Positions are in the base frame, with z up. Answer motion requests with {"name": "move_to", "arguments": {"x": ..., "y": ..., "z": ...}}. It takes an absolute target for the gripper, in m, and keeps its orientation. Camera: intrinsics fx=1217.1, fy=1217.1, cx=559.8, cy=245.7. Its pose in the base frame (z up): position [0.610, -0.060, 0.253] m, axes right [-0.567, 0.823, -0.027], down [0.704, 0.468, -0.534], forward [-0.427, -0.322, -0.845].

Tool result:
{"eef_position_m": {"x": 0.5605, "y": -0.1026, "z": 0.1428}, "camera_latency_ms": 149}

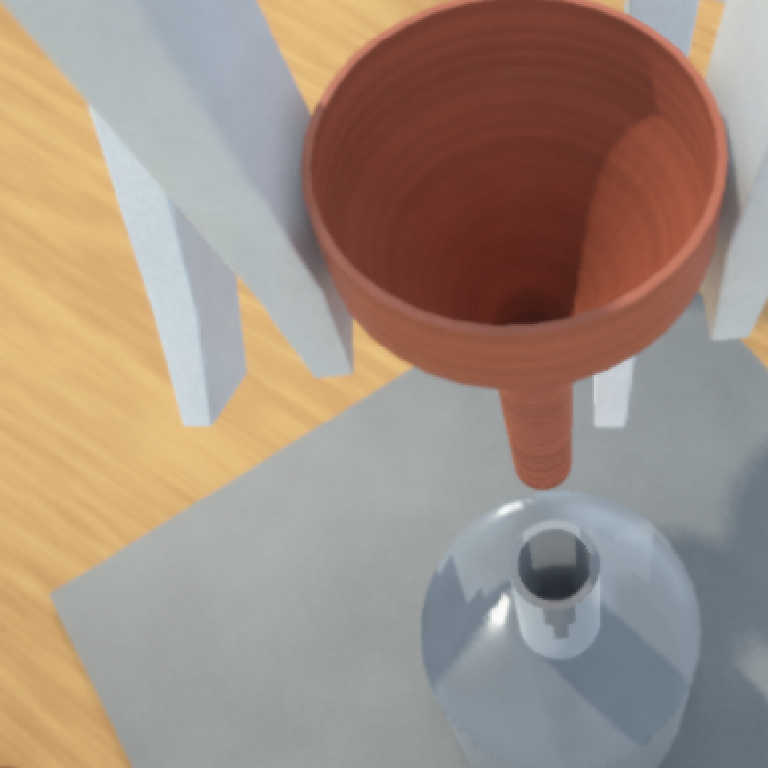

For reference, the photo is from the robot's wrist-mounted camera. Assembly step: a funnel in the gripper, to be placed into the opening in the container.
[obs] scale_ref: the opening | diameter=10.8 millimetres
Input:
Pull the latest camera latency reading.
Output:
149 ms

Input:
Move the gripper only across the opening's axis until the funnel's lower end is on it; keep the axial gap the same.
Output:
{"name": "move_to", "arguments": {"x": 0.5662, "y": -0.0975, "z": 0.1428}}

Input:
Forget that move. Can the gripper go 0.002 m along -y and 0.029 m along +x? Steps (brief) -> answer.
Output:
Now at {"x": 0.5605, "y": -0.1026, "z": 0.1428}
Move by {"x": 0.0290, "y": -0.0020, "z": 0.0000}
x: 0.5605 + 0.0290 = 0.5895
y: -0.1026 - 0.0020 = -0.1046
z: 0.1428 + 0.0000 = 0.1428
Answer: {"name": "move_to", "arguments": {"x": 0.5895, "y": -0.1046, "z": 0.1428}}
